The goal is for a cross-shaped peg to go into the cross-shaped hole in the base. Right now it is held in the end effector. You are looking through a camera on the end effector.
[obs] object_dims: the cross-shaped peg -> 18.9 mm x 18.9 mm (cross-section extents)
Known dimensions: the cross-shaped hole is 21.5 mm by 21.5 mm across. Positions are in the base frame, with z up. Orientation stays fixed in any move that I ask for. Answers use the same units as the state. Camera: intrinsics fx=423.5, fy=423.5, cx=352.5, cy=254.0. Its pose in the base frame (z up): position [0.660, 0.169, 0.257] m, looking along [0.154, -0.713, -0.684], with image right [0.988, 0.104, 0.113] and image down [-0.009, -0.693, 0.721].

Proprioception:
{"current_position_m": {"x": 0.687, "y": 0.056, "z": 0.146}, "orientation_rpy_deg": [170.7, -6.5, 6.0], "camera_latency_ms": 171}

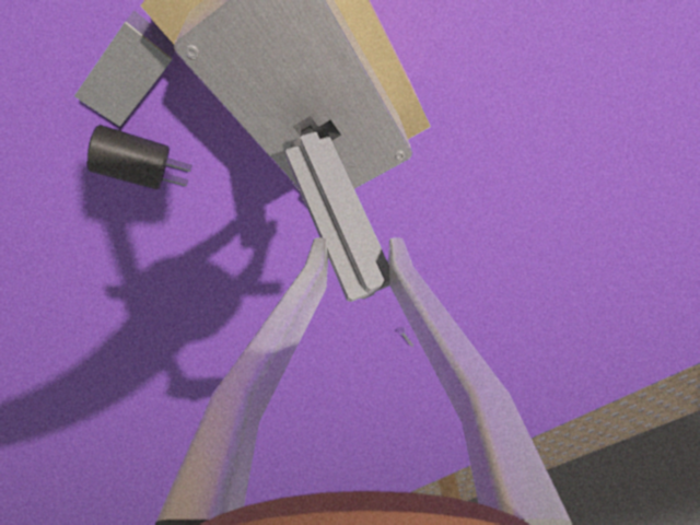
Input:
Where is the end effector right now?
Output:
{"x": 0.687, "y": 0.056, "z": 0.146}
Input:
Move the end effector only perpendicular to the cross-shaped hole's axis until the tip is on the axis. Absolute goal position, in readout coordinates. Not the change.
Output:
{"x": 0.691, "y": 0.051, "z": 0.146}
